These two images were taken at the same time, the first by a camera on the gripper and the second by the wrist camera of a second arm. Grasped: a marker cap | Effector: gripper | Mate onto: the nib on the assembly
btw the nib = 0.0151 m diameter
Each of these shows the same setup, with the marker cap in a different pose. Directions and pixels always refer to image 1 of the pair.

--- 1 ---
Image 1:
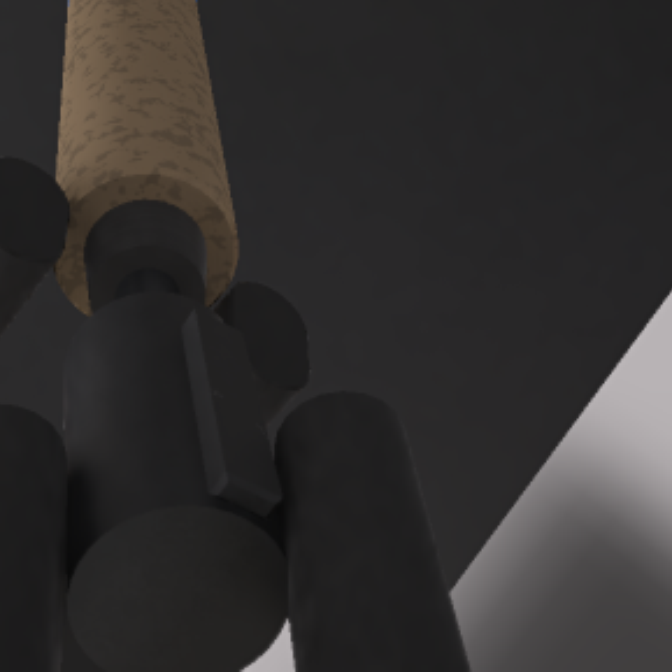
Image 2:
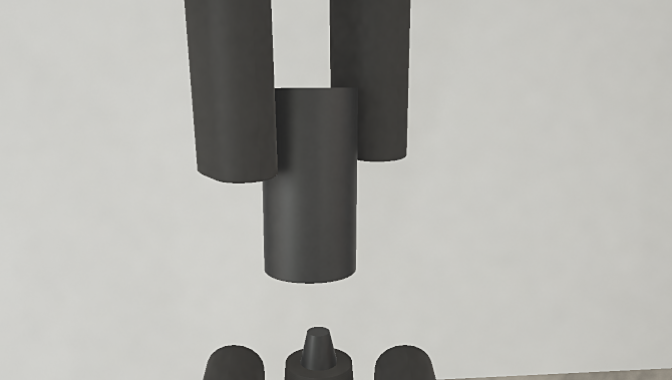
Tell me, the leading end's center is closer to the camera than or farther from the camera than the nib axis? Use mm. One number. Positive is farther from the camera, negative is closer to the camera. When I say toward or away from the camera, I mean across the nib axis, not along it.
-3
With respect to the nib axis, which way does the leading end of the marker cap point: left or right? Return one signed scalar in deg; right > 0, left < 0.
-2.1
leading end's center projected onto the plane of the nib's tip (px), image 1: (148, 306)
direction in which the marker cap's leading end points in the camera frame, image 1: [-0.09, -0.36, 0.93]

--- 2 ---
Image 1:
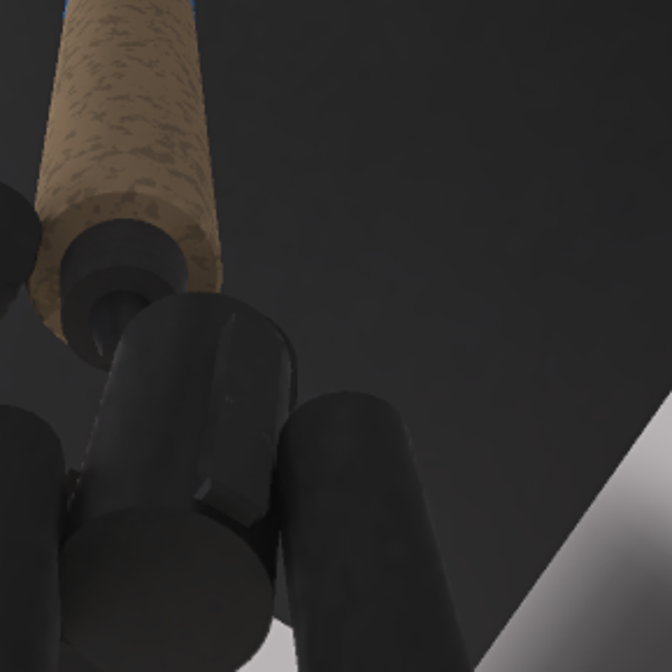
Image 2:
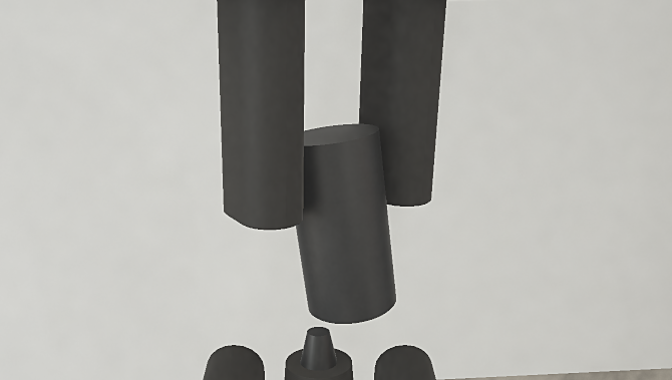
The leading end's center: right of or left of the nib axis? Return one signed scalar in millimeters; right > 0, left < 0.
8
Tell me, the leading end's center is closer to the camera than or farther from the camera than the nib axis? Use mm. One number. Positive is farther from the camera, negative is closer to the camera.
0
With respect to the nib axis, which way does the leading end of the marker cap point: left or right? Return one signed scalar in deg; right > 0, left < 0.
7.8
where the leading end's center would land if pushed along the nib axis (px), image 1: (201, 347)
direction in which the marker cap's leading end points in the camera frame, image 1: [0.10, -0.36, 0.93]

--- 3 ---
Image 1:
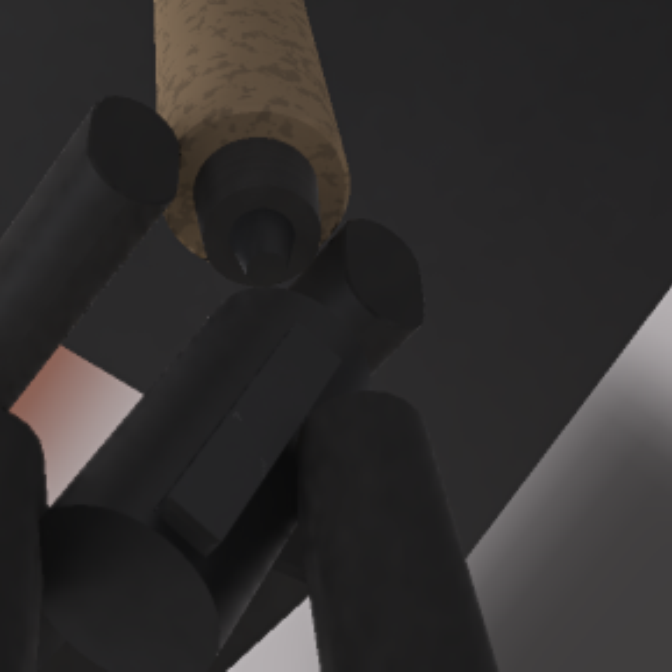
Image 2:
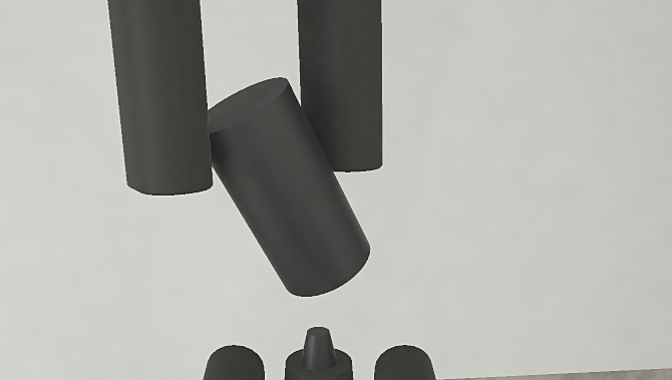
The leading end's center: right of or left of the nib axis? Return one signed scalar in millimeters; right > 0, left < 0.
1
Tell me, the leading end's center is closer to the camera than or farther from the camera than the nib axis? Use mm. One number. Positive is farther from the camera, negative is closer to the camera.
2
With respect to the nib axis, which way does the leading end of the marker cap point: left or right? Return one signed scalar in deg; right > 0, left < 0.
27.8
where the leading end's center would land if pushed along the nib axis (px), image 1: (275, 284)
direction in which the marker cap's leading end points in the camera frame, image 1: [0.44, -0.40, 0.80]
